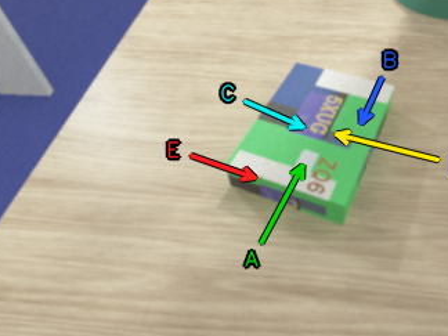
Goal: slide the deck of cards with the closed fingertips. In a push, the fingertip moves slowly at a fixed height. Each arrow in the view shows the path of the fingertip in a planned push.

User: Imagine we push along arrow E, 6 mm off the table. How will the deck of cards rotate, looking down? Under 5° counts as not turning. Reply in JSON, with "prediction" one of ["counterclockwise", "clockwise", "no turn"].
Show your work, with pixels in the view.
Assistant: The push goes from [191, 155] to [254, 177].
In the view, it goes mostly right.
The center of mass is at [316, 133].
The push's line passes below the center of mass.
Pushing right, below the center of mass, turns it counterclockwise.
Answer: {"prediction": "counterclockwise"}
